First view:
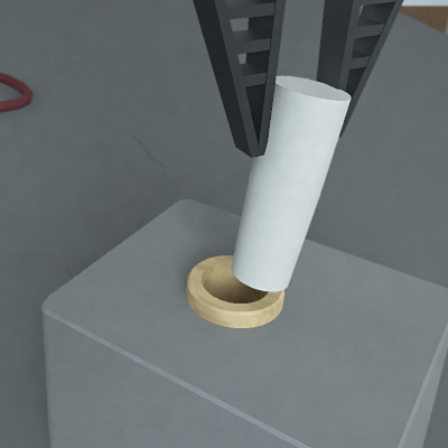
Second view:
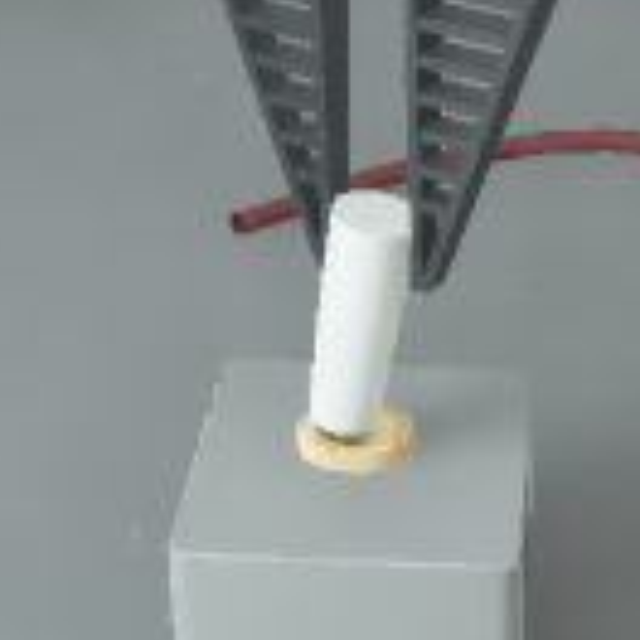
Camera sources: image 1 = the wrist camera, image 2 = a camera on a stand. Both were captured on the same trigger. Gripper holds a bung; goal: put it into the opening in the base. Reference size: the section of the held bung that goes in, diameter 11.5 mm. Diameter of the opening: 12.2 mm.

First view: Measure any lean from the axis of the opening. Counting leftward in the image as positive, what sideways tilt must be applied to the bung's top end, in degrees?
8.5°
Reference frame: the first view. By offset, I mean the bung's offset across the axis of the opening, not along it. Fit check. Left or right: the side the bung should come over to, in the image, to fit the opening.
Left
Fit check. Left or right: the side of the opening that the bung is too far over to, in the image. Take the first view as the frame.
Right
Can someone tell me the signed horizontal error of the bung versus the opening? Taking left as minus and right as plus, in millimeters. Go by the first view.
+4.0 mm
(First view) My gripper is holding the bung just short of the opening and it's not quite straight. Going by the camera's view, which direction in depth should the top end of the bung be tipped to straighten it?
Toward the camera
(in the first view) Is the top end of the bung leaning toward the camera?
No
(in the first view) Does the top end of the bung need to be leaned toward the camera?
Yes
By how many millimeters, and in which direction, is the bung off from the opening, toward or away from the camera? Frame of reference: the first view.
3.1 mm toward the camera
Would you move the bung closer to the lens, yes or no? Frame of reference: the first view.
No
